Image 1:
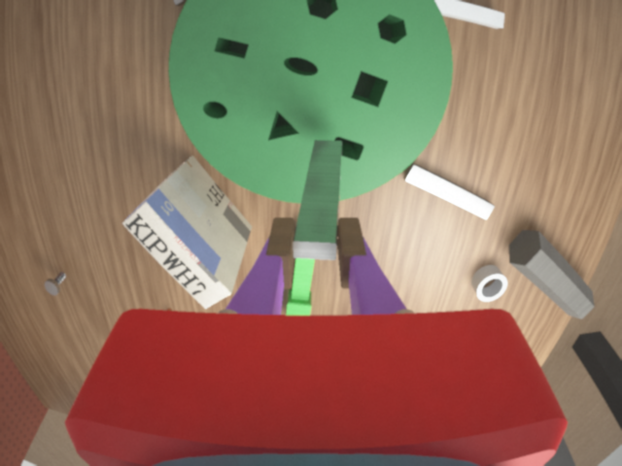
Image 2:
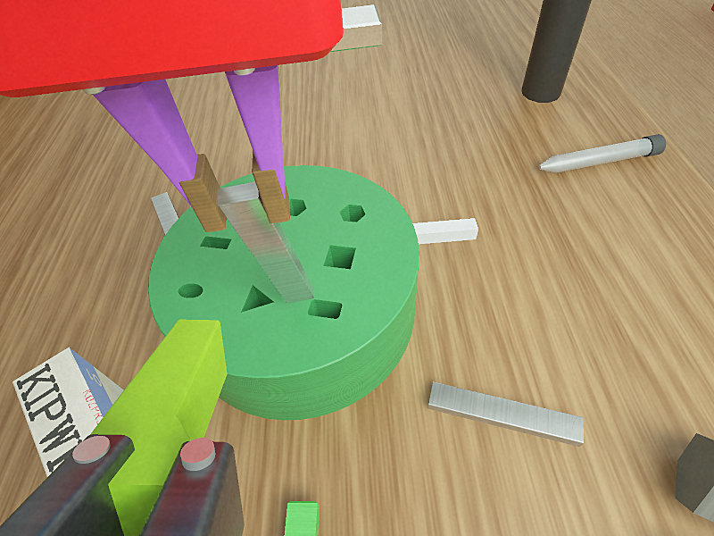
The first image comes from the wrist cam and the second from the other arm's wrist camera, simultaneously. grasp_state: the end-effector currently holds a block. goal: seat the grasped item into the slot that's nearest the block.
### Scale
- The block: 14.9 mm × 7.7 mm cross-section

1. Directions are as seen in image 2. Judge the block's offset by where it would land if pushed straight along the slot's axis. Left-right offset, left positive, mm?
10.9 mm
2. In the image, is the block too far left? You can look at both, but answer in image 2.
Yes
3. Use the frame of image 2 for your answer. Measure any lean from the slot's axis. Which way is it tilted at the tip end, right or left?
right
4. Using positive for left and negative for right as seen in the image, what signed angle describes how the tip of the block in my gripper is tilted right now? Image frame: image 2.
-7°
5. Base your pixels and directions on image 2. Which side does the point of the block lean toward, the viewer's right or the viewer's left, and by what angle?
The viewer's right, 7°
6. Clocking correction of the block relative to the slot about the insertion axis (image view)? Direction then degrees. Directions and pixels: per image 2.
CW 18 deg
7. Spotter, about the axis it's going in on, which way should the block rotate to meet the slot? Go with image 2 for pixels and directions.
Clockwise
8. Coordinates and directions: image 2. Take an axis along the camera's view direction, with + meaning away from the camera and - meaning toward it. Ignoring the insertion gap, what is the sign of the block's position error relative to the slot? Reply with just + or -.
+
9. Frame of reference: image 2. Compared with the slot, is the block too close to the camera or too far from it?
Too far
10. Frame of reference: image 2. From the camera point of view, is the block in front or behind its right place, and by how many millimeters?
Behind, 5.8 mm
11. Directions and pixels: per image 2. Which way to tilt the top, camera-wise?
Away from the camera.
